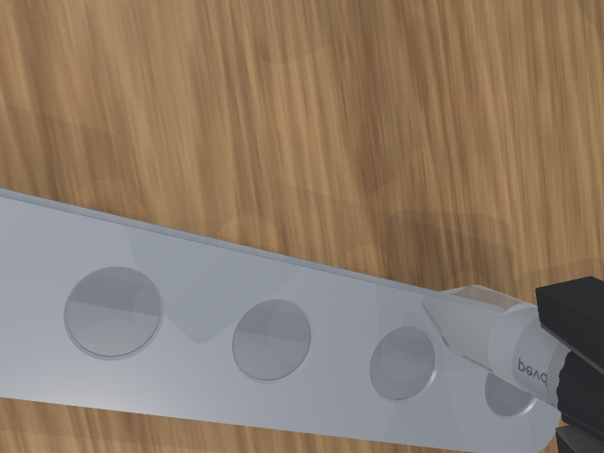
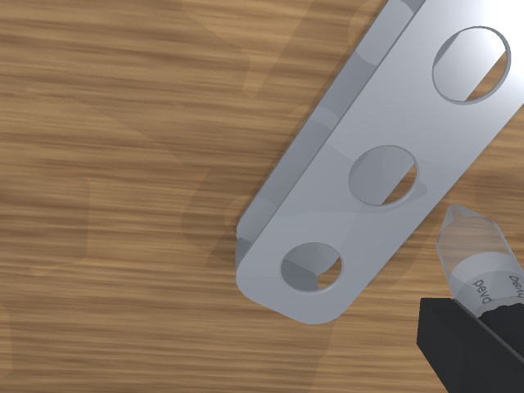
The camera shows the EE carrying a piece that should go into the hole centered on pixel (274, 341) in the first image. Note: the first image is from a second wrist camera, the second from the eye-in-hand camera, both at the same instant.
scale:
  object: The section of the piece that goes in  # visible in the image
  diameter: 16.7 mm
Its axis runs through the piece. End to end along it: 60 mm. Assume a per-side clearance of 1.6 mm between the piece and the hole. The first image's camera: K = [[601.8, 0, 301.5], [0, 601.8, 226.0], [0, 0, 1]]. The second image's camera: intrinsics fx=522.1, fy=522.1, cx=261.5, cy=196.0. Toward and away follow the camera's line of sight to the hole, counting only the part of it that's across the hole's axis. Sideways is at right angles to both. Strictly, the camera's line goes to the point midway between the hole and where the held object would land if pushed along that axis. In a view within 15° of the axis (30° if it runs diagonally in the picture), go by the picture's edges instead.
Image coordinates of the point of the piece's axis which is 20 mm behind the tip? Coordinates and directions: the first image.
[485, 327]
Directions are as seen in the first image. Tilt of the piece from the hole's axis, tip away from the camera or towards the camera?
Towards
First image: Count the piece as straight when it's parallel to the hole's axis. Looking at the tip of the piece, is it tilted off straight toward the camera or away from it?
Toward
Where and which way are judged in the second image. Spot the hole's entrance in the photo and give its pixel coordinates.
[471, 67]
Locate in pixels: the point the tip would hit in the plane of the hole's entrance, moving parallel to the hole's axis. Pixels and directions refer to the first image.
[407, 293]
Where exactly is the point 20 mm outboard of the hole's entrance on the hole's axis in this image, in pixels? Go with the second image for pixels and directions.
[505, 89]
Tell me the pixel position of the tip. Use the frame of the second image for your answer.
[454, 210]
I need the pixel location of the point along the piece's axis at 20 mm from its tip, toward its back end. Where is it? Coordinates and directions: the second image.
[474, 254]
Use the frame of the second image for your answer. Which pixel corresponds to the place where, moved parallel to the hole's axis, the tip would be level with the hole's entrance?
[442, 193]
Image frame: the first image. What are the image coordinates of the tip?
[428, 301]
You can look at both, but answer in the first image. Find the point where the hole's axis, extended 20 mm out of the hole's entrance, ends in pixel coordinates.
[303, 367]
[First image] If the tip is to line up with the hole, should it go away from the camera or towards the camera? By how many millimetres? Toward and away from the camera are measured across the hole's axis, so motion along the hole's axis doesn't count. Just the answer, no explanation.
27 mm towards
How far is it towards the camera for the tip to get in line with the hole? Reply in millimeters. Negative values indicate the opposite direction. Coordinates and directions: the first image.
+27
